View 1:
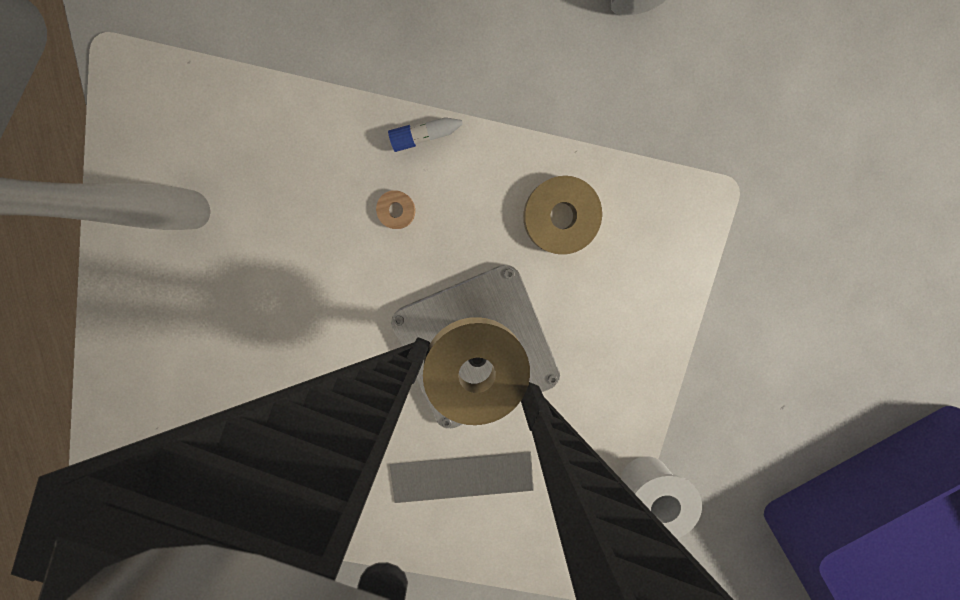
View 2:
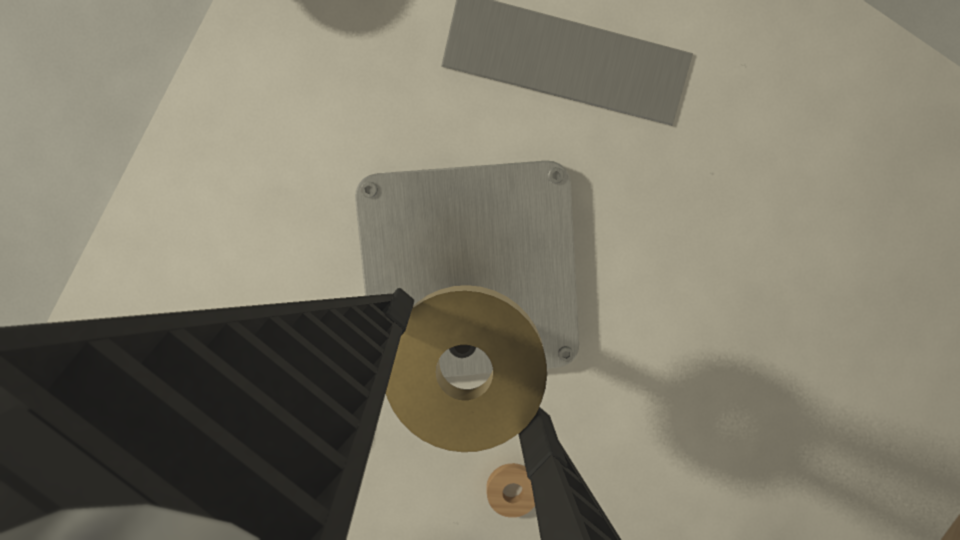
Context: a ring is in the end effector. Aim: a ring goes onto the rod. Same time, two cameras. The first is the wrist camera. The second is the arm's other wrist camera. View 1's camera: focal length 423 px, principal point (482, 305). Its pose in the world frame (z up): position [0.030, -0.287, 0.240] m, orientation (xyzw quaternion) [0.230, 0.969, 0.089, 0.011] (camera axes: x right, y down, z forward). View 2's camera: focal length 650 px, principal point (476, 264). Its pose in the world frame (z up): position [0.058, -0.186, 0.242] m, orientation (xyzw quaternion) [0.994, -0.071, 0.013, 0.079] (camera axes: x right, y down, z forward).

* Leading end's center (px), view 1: (474, 366)
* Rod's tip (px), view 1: (477, 359)
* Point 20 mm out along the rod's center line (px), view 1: (477, 374)
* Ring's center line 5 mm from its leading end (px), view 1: (476, 371)
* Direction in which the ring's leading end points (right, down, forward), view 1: [-0.11, -0.20, 0.97]
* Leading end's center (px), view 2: (466, 362)
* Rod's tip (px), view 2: (462, 346)
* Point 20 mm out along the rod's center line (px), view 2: (463, 368)
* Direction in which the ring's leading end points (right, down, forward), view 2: [0.04, -0.11, 0.99]
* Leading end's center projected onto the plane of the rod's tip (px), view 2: (465, 349)
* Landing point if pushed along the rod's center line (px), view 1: (474, 357)
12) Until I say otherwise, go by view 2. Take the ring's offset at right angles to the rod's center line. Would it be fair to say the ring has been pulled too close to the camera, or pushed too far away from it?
pushed
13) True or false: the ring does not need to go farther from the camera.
True
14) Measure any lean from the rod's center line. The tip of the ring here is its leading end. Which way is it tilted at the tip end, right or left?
right
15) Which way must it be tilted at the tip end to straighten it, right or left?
left
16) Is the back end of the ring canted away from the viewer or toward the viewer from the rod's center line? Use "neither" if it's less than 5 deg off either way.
neither
